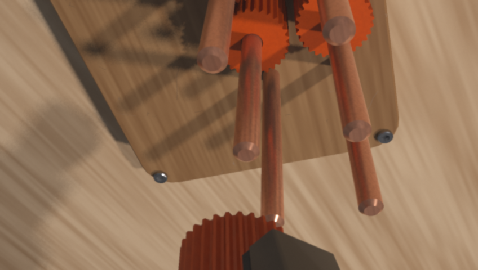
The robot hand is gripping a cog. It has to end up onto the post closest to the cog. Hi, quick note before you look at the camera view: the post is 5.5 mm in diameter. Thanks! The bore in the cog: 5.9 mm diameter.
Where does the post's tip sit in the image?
(246, 155)
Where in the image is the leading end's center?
(235, 251)
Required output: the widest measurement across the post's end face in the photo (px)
17
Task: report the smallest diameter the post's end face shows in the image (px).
12
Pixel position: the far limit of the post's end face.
(245, 161)
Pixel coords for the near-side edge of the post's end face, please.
(246, 149)
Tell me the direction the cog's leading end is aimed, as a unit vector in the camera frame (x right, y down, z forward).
[-0.03, -0.58, 0.82]
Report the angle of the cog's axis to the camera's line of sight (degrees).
48
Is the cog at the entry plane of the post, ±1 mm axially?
No
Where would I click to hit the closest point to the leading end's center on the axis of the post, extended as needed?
(242, 227)
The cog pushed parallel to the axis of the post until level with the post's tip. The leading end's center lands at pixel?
(240, 179)
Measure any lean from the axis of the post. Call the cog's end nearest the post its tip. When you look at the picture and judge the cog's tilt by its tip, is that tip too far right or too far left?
The tip is too far left.
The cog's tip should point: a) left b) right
b
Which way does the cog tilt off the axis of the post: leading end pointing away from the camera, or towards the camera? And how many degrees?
5 degrees away
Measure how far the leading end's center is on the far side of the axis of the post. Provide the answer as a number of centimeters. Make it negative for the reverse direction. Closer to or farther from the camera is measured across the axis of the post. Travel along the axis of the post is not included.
0.68
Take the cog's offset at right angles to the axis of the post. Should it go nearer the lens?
Yes
